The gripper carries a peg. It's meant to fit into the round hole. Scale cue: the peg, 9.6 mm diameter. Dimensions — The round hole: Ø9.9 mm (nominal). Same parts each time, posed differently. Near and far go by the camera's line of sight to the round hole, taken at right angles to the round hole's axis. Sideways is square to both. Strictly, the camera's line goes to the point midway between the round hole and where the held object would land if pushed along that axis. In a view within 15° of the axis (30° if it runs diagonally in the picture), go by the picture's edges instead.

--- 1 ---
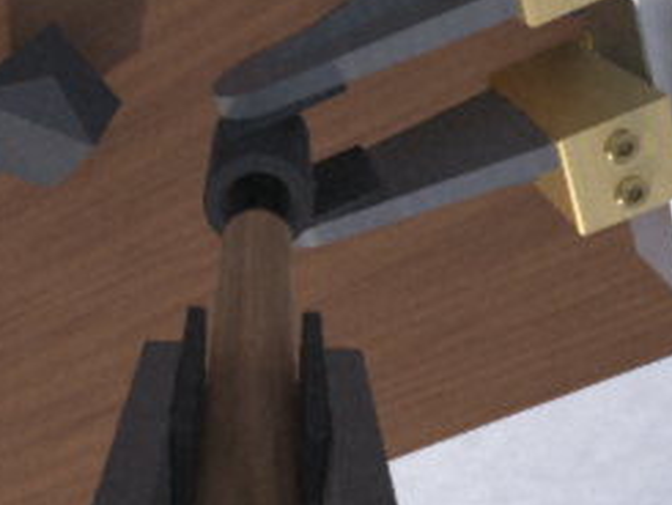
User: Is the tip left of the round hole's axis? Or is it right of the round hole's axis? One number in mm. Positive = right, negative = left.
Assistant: 0
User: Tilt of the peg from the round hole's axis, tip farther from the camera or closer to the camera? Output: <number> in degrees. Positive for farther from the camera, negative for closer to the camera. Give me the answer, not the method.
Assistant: 0
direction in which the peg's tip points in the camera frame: [0.03, -0.53, 0.85]

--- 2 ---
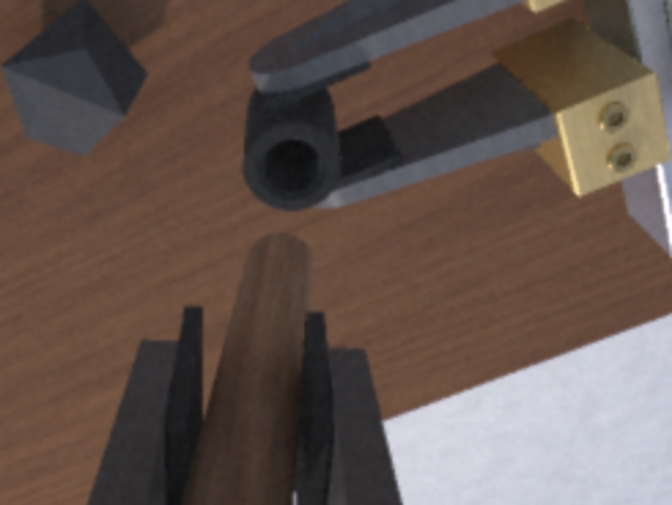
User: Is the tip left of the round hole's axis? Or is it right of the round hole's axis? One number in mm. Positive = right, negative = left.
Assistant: -2
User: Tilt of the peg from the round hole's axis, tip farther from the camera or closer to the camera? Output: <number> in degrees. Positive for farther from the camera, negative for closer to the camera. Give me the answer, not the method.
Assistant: 9
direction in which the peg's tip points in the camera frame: [0.11, -0.43, 0.90]

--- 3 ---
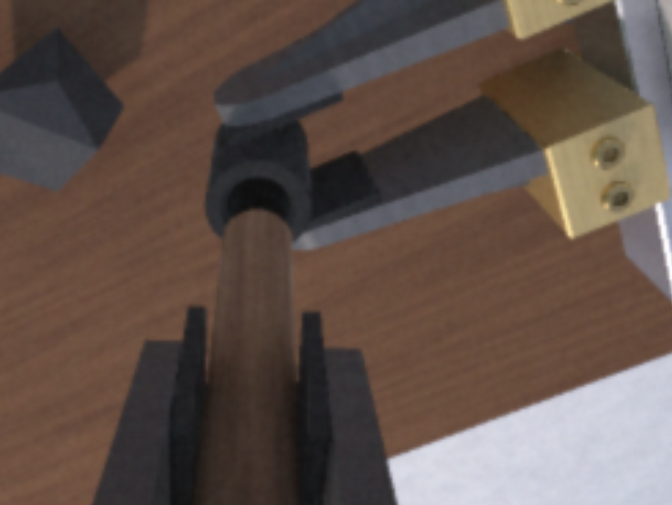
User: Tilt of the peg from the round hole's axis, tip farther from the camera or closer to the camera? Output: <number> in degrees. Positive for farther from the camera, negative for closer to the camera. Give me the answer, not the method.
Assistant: 0
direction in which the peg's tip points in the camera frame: [0.03, -0.53, 0.85]

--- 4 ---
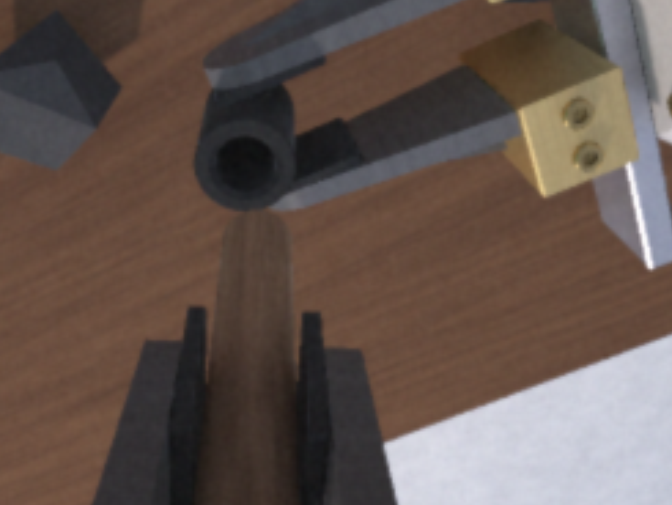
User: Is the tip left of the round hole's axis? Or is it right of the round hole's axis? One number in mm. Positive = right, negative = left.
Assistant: 3
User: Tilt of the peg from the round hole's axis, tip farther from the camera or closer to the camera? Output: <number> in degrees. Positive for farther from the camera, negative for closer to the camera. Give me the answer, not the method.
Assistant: 0
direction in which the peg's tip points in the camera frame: [0.03, -0.53, 0.85]

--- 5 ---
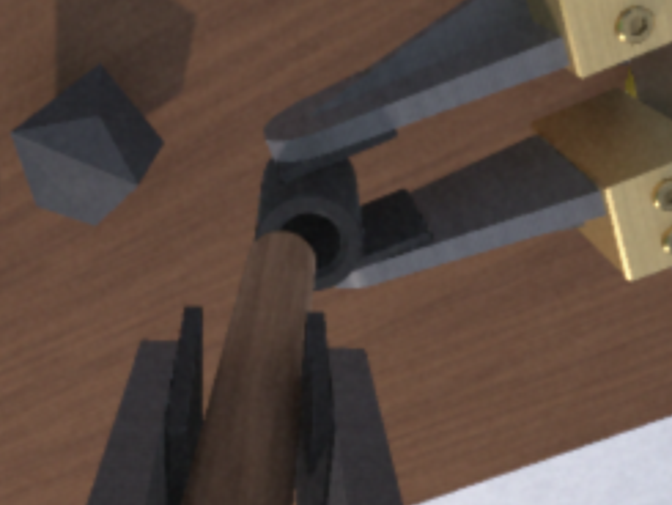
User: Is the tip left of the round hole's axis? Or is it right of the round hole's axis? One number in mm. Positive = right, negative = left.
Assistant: -4
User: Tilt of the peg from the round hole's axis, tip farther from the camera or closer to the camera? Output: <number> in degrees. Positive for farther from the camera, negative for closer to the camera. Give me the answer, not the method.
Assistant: 3
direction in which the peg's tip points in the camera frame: [0.11, -0.44, 0.89]

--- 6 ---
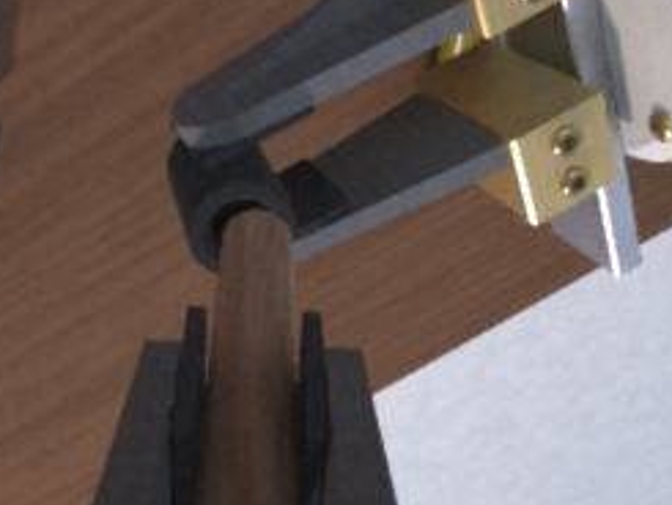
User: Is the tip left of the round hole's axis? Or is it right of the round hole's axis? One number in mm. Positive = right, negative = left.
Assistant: 1
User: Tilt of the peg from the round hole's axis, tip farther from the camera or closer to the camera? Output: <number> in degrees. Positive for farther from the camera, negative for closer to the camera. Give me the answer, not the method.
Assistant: 5
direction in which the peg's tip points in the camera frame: [0.03, -0.53, 0.85]

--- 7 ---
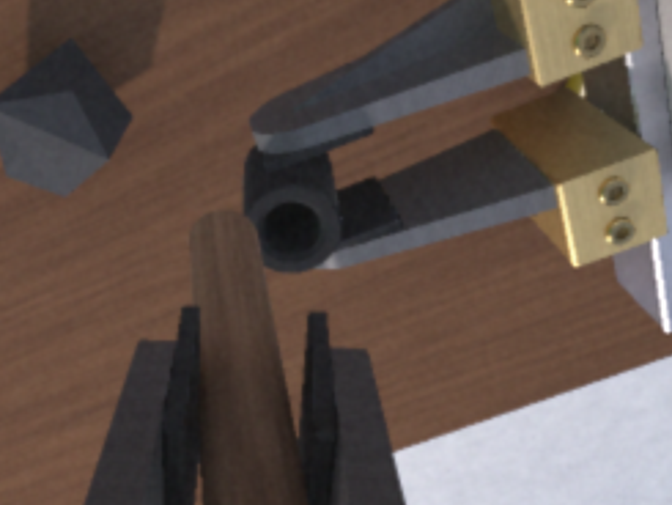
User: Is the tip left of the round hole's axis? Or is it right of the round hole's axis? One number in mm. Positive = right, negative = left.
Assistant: -10
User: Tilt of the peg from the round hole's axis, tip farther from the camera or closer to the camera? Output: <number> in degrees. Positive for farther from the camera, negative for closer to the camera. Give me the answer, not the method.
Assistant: 0
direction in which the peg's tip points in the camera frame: [-0.08, -0.53, 0.84]
